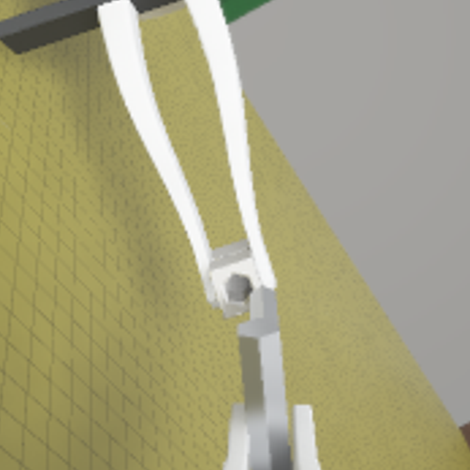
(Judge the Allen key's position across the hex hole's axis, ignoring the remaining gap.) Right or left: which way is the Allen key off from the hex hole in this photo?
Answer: It's off to the right.

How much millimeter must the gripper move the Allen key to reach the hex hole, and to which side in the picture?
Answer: 6.8 mm to the left

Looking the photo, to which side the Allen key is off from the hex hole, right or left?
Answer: Right

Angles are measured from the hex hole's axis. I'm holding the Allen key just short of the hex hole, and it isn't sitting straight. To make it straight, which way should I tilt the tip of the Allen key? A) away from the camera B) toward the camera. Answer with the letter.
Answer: A

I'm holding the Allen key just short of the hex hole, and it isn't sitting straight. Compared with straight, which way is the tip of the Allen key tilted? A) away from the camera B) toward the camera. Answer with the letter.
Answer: B

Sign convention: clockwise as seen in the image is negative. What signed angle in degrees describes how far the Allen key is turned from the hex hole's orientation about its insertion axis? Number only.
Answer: -13
